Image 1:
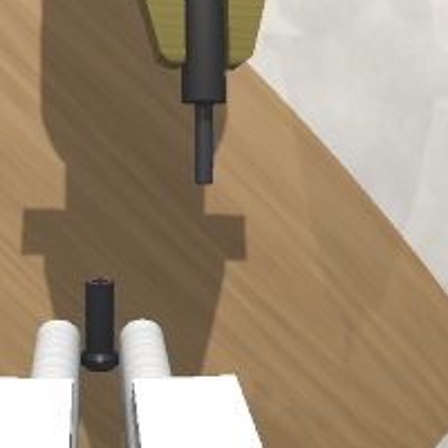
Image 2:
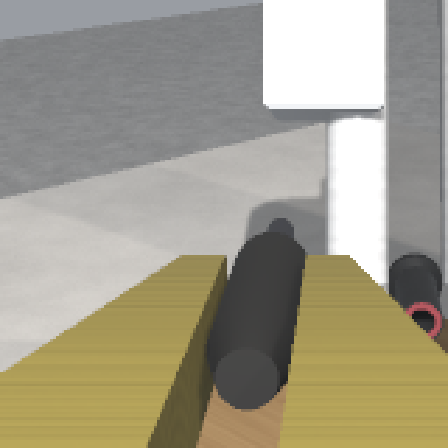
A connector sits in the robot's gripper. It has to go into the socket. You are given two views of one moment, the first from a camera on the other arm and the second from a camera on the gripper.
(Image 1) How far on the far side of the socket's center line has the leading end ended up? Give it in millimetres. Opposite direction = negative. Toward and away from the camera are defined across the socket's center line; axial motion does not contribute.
-20.8
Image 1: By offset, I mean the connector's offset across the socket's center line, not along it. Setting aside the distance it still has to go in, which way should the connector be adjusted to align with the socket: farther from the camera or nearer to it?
Farther
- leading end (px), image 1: (204, 185)
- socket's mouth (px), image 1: (99, 281)
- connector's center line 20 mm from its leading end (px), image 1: (203, 93)
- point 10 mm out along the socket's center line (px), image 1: (100, 243)
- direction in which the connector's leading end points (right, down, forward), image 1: [0.00, 1.00, 0.06]
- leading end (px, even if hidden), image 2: (280, 230)
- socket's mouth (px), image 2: (421, 321)
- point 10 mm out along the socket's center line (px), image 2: (425, 343)
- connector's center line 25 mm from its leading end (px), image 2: (268, 286)
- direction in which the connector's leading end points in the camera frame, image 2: [0.00, -0.15, 0.99]
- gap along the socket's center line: 25.9 mm
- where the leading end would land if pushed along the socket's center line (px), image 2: (290, 188)
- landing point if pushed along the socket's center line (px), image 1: (201, 301)
